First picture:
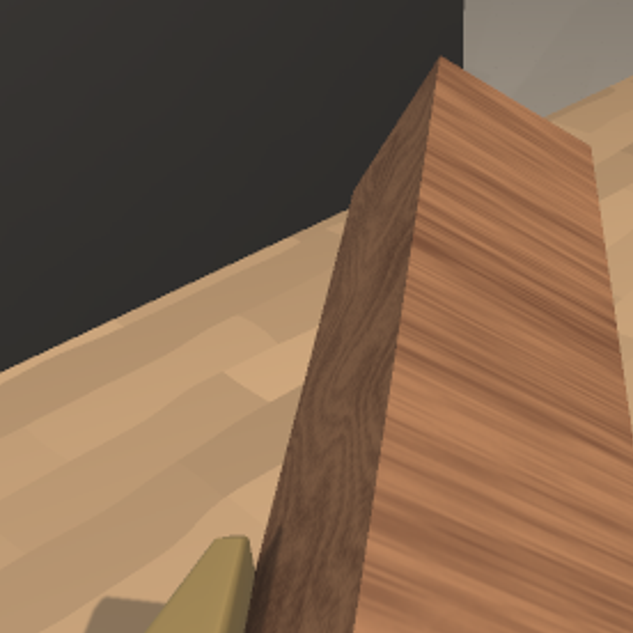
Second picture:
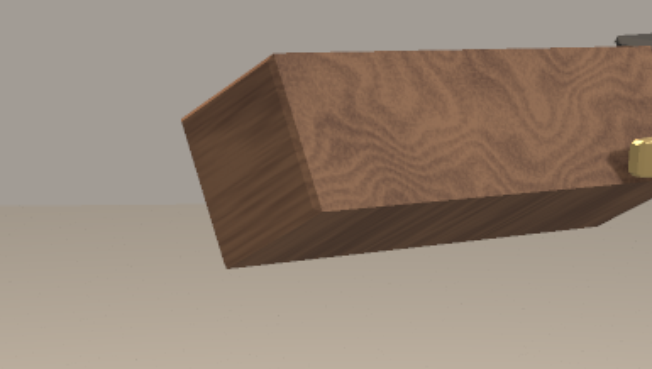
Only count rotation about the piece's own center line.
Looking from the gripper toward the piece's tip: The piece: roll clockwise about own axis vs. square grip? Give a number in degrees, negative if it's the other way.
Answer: 31
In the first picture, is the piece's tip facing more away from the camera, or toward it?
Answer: Away
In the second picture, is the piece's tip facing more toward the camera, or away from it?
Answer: Toward
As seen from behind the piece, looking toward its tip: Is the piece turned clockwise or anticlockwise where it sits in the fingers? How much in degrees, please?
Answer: 31° clockwise
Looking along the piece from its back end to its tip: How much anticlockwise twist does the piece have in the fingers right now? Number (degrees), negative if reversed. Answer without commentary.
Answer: -31
